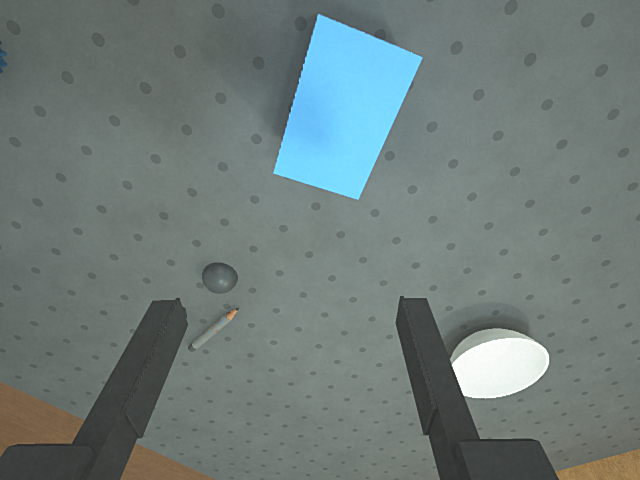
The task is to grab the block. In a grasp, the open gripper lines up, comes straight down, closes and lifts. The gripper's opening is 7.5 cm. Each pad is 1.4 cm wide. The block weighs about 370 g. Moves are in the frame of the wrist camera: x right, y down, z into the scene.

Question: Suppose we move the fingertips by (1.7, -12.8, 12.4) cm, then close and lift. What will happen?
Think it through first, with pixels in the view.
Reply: Open fingertips: (277, 96) and (382, 95)
Their height above the table: 2.6 cm
Way in: a finger hits the block at (395, 99).
Answer: A finger hits the block on the way in.

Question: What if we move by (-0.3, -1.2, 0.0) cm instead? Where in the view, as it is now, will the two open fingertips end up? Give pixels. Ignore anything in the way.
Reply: (175, 276) and (388, 275)

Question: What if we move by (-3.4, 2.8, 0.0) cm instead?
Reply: (87, 390) and (301, 388)

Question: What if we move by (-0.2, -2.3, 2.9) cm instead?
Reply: (206, 243) and (377, 242)

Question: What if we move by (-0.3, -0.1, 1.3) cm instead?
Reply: (190, 300) and (382, 299)
